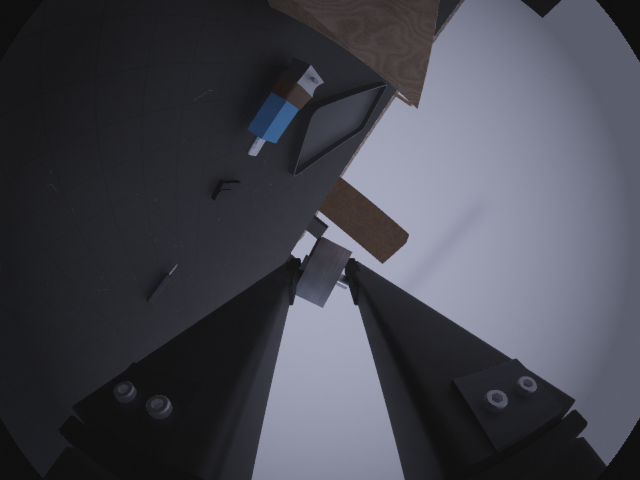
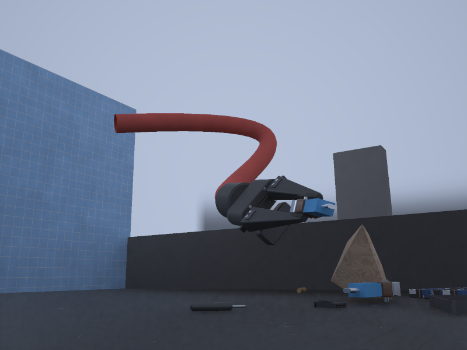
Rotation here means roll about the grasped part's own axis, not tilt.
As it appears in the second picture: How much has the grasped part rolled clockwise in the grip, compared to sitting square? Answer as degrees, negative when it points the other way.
-27

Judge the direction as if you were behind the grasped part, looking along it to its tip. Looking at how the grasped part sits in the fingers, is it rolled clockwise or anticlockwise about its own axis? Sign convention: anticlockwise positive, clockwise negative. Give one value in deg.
-27

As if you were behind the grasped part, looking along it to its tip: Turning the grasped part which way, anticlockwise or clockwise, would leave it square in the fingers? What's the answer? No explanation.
anticlockwise
